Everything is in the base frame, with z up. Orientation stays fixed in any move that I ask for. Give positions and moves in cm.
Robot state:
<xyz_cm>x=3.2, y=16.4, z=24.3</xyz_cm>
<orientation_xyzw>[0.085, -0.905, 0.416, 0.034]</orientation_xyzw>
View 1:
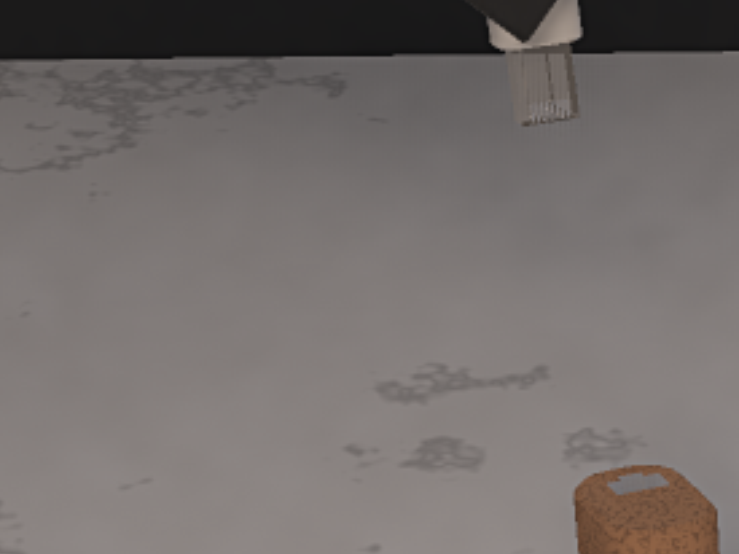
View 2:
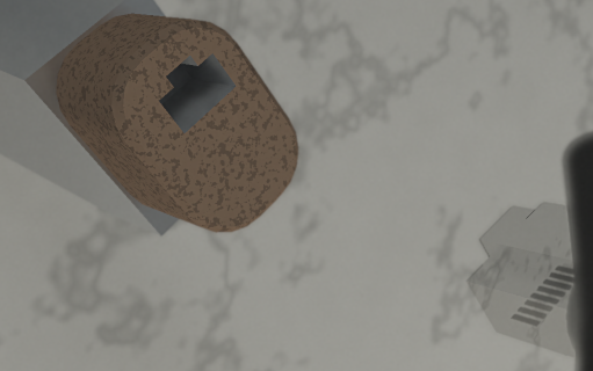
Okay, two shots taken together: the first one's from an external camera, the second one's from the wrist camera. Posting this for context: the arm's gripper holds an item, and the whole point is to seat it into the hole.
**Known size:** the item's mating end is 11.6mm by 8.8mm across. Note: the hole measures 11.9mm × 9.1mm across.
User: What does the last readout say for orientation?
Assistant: [0.085, -0.905, 0.416, 0.034]
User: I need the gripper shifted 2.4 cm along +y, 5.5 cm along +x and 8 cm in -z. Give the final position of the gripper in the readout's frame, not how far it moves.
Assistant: x=8.7, y=18.8, z=16.3
